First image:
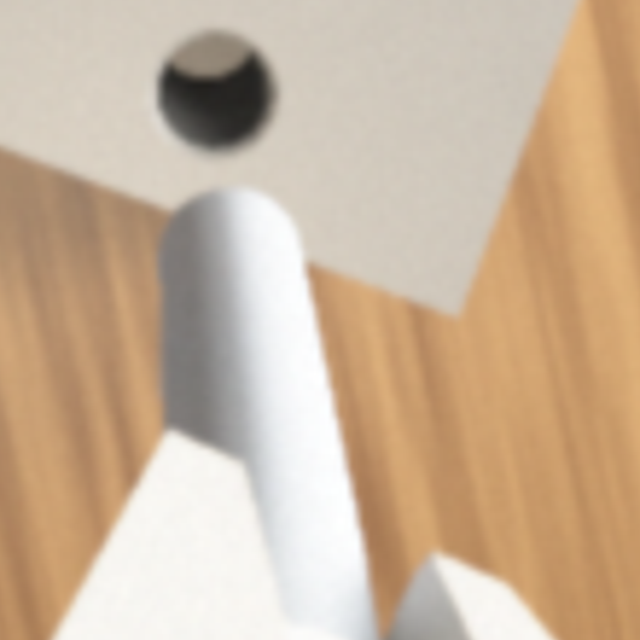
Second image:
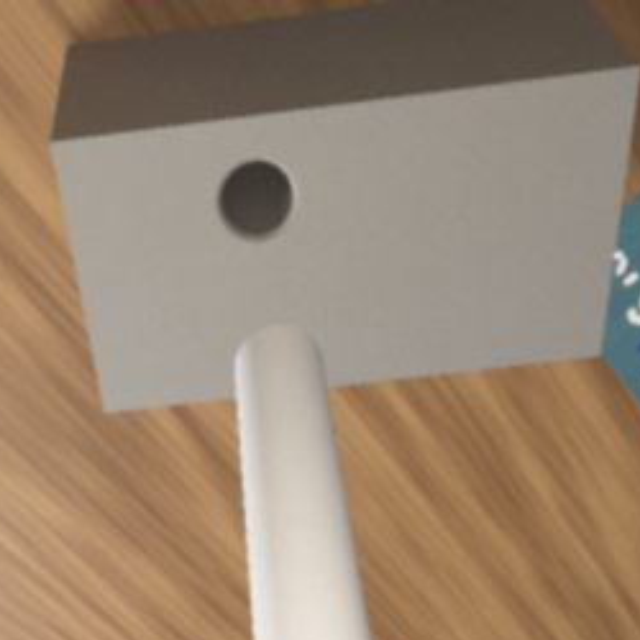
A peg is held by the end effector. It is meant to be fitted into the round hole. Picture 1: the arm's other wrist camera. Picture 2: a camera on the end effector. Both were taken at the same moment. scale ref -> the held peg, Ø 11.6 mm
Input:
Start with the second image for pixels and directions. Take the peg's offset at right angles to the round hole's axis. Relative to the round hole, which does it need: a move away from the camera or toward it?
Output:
away
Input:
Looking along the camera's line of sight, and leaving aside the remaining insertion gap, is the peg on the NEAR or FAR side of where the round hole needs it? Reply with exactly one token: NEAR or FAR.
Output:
NEAR
